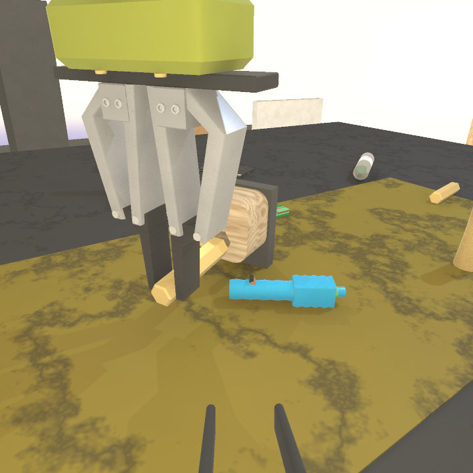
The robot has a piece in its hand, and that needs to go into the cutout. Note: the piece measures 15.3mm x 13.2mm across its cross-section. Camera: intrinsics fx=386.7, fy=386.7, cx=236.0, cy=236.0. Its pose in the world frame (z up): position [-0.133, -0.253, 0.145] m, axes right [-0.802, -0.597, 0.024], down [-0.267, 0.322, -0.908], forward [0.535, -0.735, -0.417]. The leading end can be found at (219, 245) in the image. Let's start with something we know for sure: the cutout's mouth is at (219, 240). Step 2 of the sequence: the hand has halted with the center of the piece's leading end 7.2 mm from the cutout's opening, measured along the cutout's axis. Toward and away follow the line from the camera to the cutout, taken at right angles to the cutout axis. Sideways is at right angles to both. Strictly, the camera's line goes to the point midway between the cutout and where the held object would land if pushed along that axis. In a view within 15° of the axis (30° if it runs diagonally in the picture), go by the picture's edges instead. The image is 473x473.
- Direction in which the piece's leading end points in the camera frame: [0.49, -0.42, 0.76]
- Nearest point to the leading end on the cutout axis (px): (214, 244)
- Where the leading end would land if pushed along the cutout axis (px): (225, 242)
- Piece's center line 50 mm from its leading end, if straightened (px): (175, 276)
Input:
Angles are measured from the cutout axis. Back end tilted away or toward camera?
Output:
away
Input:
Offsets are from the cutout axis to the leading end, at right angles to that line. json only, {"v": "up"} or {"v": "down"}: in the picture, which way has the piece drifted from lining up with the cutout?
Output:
{"v": "down"}
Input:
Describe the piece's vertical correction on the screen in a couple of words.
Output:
Move it up
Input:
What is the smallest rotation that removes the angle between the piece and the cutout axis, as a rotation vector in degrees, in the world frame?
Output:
[4, 1, 0]
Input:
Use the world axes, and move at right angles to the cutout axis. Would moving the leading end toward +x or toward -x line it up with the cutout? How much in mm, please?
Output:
+x, 4.7 mm
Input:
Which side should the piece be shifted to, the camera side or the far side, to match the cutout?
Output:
The far side, 3.4 mm.
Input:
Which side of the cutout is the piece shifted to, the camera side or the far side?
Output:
The camera side, 3.4 mm.
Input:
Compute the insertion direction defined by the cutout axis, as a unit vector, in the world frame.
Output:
[0.12, -0.99, 0.00]
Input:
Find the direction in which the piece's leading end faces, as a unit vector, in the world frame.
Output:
[0.13, -0.99, 0.08]
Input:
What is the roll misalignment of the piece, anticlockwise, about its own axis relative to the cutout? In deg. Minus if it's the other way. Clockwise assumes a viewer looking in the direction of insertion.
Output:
0
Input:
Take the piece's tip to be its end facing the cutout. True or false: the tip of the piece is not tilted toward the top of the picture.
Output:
False
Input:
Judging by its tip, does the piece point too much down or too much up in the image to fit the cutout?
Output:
up
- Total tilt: 5°
